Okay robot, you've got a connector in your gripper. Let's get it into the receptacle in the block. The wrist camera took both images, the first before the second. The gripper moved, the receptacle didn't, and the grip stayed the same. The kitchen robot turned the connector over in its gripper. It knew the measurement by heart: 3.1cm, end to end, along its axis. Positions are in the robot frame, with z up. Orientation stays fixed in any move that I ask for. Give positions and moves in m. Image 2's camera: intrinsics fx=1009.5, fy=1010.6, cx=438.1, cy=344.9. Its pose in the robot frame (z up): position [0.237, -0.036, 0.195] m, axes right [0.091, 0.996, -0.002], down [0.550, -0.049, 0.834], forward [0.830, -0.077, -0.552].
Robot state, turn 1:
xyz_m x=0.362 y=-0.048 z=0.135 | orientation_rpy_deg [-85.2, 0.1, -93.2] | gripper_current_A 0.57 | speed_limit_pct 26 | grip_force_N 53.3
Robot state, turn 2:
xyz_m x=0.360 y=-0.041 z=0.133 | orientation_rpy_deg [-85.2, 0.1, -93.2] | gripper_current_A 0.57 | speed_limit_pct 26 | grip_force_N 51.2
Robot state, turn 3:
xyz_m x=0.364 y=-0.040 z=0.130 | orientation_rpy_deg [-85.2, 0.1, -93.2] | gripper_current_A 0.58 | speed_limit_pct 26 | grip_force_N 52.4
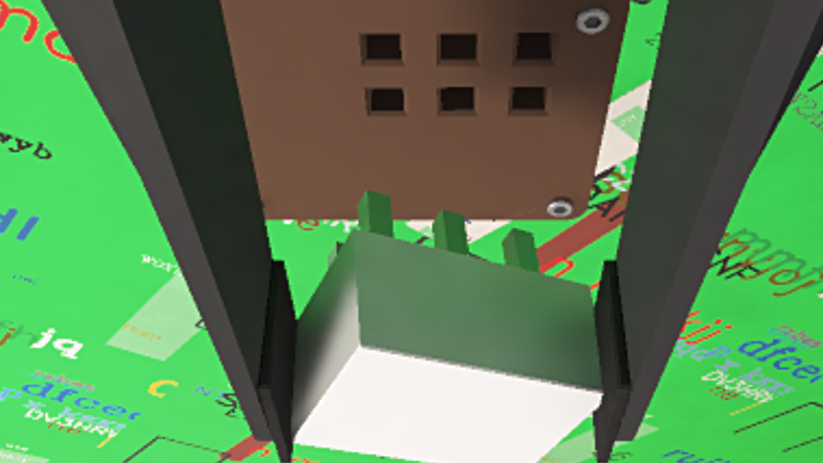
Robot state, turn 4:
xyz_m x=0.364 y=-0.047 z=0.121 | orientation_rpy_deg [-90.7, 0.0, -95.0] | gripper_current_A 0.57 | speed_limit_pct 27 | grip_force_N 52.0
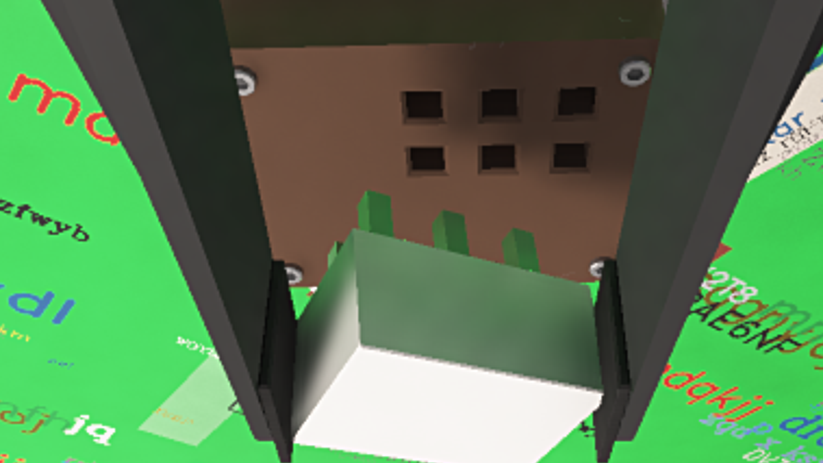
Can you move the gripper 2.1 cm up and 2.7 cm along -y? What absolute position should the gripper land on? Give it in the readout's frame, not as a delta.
x=0.364 y=-0.074 z=0.142
